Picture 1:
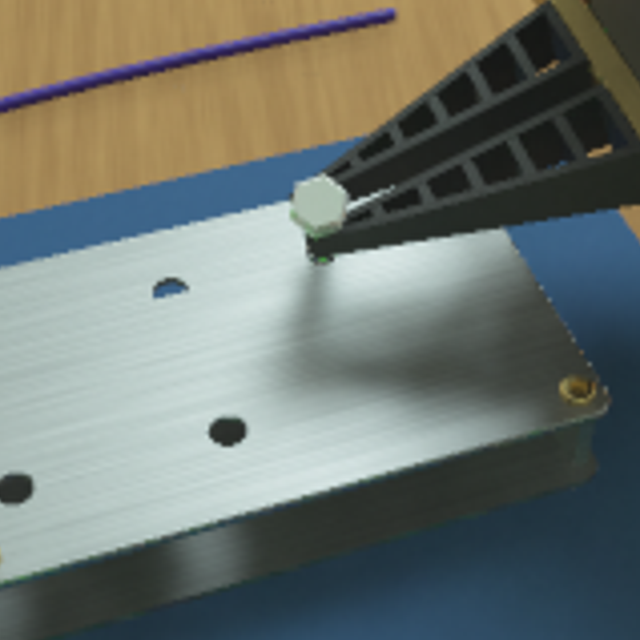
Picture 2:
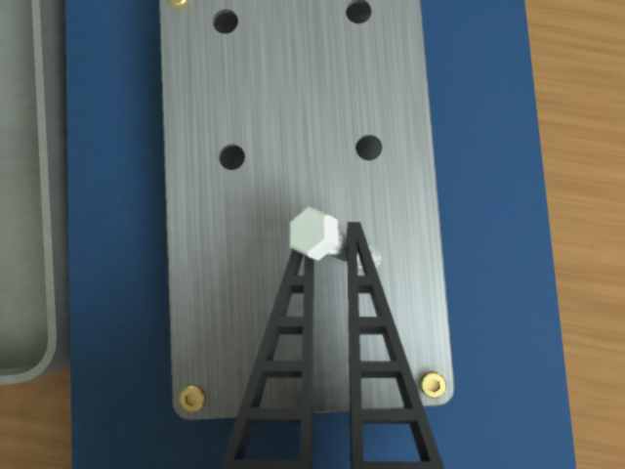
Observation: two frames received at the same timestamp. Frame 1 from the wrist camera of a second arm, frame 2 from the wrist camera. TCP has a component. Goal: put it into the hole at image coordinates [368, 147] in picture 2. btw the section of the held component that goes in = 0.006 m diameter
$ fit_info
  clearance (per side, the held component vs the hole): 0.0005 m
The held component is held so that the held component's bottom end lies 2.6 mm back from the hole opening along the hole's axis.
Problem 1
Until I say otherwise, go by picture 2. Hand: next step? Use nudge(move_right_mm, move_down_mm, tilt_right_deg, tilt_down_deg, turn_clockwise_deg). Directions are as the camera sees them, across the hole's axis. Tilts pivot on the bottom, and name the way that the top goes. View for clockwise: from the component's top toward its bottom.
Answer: nudge(0.1, -29.7, 28, 9, 0)

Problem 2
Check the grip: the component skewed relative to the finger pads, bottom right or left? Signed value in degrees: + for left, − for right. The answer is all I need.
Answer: -28

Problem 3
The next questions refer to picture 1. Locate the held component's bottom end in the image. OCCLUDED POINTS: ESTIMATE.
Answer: (321, 252)

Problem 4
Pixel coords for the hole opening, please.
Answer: (170, 291)

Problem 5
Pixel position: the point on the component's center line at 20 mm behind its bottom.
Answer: (320, 221)

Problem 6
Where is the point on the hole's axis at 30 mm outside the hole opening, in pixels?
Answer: (160, 171)

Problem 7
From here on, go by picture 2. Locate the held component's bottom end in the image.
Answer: (370, 259)

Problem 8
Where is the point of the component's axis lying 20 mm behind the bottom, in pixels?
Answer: (333, 242)

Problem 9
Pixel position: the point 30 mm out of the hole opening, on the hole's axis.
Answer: (379, 111)

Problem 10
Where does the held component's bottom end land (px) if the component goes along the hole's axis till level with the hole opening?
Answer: (369, 260)

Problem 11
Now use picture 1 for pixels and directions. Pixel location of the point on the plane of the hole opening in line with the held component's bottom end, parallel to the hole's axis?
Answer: (321, 261)
